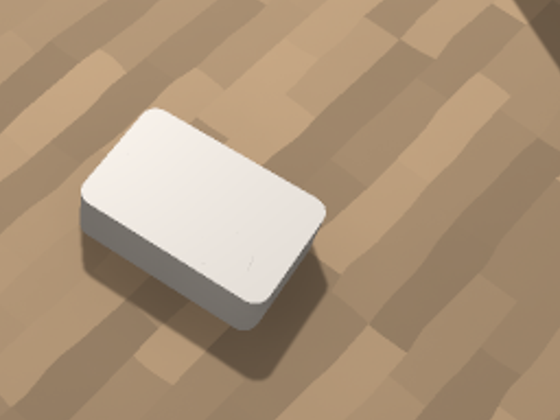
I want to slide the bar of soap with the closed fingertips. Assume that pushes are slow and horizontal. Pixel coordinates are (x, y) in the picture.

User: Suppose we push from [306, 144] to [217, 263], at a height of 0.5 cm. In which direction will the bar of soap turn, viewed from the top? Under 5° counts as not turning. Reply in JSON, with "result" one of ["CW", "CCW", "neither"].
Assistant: {"result": "CW"}
